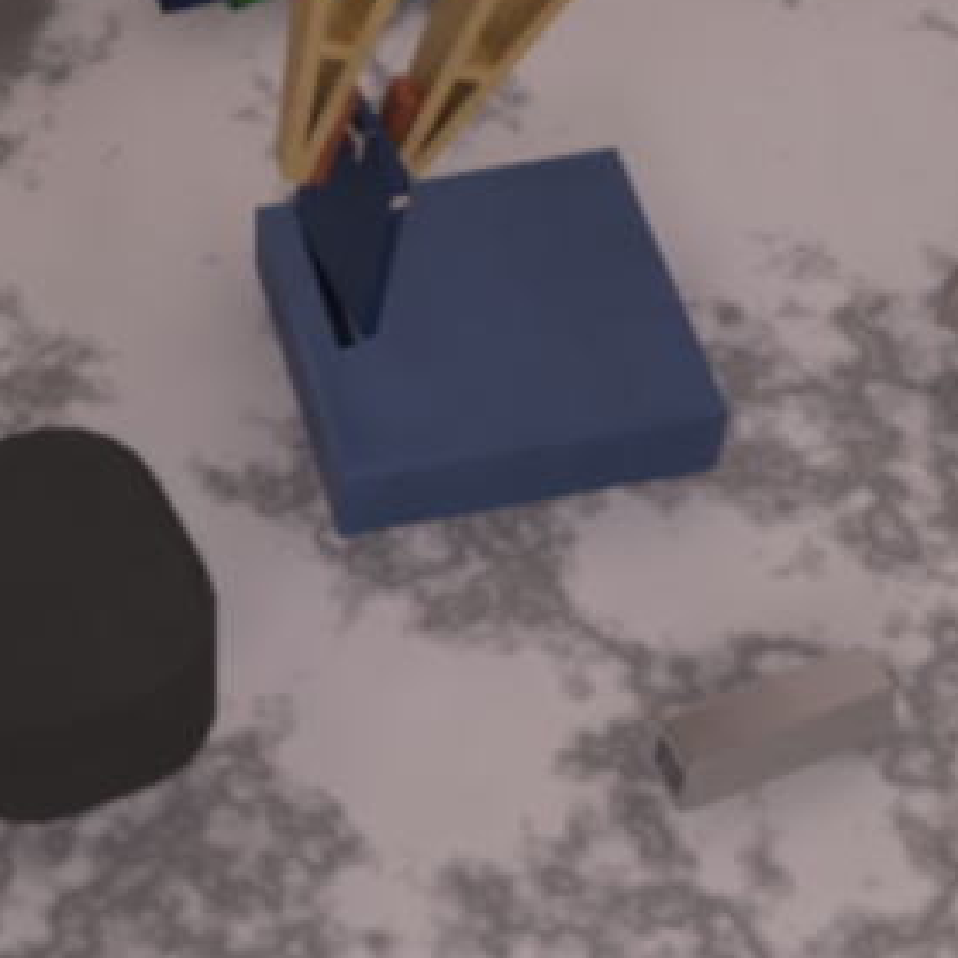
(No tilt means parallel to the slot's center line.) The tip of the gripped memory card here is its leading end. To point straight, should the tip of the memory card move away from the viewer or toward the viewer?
toward
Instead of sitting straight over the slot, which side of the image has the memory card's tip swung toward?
Left
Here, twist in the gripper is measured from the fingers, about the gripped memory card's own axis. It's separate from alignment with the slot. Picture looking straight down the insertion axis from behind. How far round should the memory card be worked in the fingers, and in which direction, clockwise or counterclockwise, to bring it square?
16.8° clockwise
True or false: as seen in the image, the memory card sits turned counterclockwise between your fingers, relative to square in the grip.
True
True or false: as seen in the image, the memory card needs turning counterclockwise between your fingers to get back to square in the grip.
False
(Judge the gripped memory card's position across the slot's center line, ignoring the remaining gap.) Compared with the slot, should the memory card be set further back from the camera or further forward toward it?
Further back
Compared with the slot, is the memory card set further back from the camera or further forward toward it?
Further forward
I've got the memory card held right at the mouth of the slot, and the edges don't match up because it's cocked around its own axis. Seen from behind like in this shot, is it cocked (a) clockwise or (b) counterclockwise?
b
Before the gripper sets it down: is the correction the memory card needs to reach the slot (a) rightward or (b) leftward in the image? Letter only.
b
